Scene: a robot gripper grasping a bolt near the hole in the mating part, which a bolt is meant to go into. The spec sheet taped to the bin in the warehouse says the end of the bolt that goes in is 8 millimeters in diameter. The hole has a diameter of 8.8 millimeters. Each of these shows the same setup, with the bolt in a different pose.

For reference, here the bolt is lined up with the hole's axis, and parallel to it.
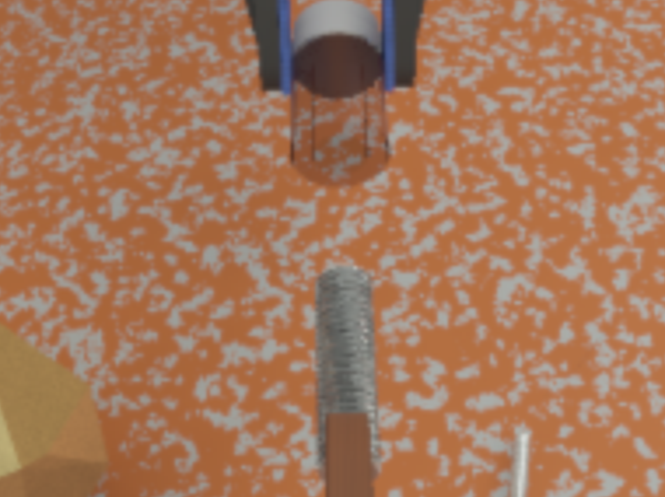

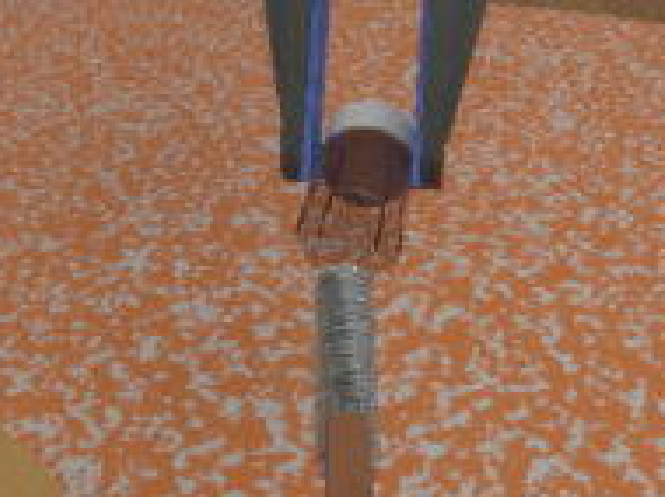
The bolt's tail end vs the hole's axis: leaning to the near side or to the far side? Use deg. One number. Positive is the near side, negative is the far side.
-16
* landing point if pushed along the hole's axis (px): x=349, y=253

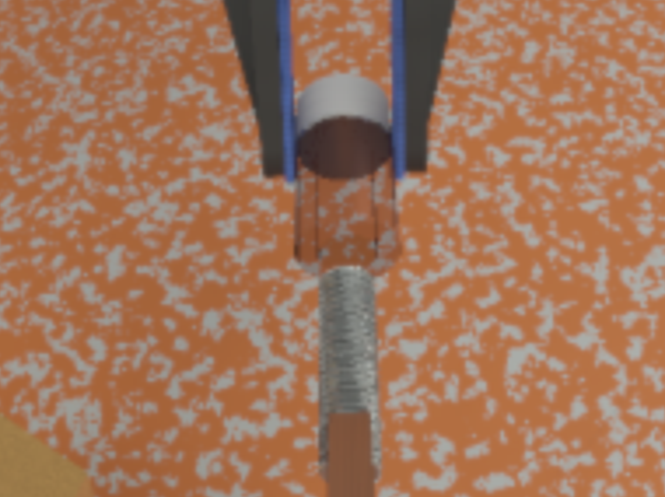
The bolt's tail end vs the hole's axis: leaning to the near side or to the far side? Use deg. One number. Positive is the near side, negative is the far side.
+1
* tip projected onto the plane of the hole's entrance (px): x=345, y=242

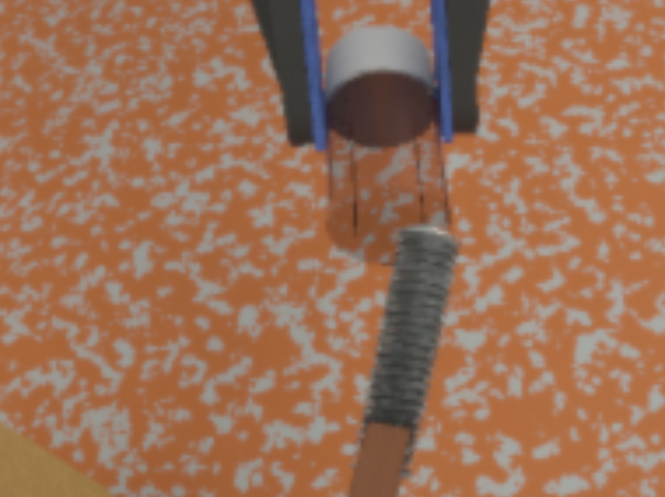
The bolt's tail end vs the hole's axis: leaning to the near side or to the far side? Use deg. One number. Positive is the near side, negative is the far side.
-23
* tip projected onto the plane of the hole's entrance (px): x=429, y=225

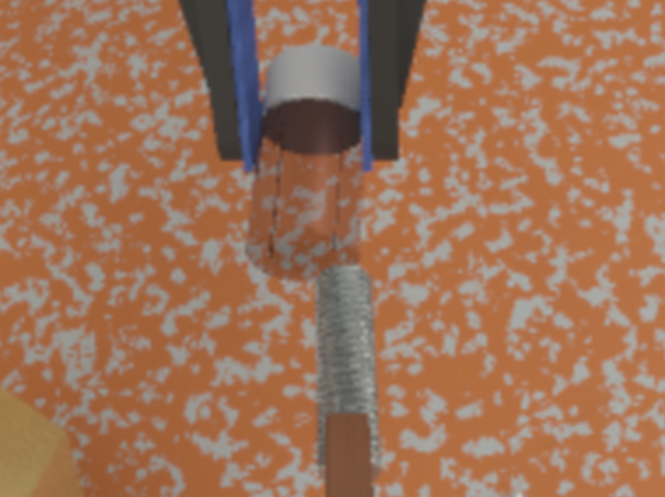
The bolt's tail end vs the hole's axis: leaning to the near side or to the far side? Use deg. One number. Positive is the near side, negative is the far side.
+11
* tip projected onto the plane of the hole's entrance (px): x=344, y=271

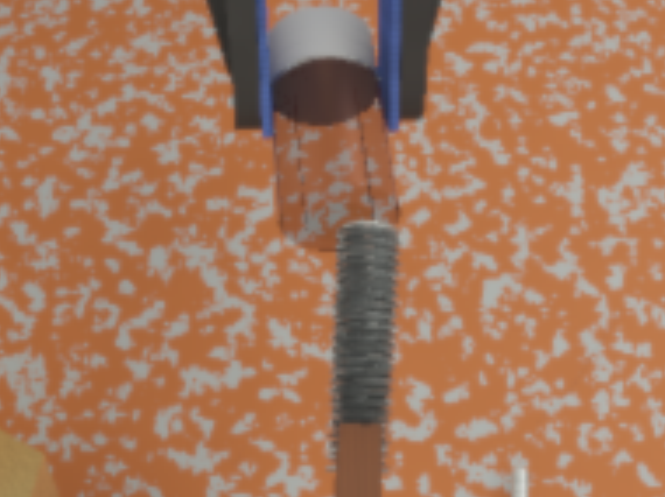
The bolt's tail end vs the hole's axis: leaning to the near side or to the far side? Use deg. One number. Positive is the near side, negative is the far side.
-15
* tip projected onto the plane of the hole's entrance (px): x=365, y=204

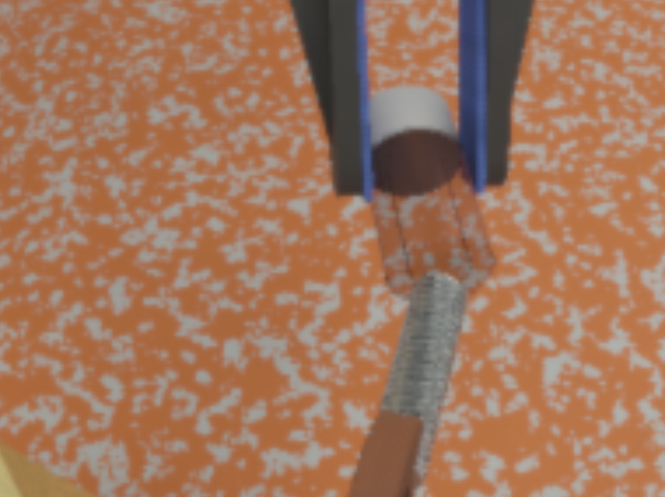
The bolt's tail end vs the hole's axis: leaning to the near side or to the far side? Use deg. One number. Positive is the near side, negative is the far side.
+6
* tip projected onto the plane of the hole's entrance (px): x=438, y=279

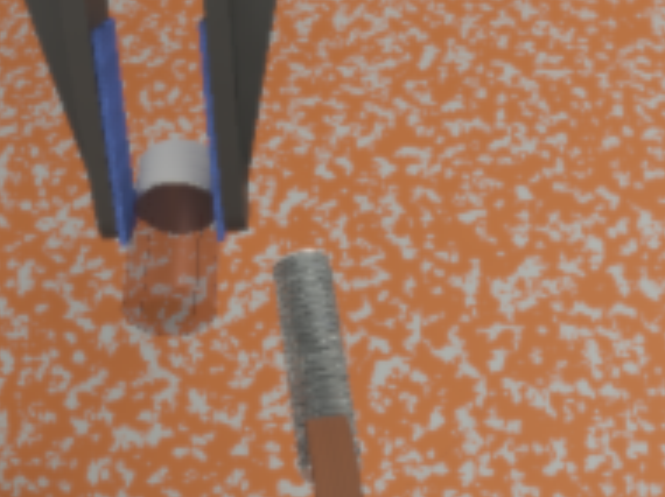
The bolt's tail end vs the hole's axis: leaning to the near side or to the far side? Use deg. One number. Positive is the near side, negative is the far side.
-3
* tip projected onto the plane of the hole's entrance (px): x=301, y=211
